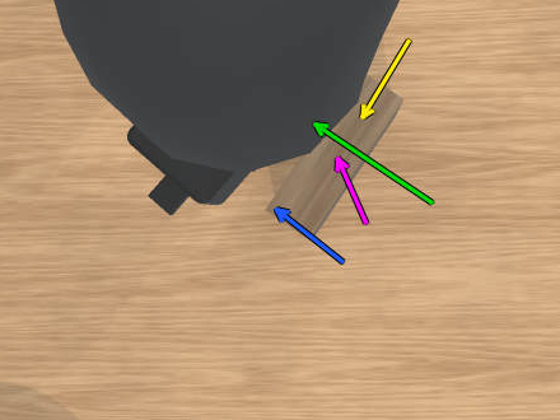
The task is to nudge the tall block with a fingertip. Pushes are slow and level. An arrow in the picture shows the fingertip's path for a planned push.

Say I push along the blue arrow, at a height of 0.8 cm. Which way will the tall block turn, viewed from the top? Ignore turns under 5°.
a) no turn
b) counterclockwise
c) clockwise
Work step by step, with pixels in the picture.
The push goes from (342, 261) to (277, 209).
In the picture, it goes mostly left.
The center of mass is at (335, 160).
The push's line passes below the center of mass.
Pushing left, below the center of mass, turns it clockwise.
Answer: c
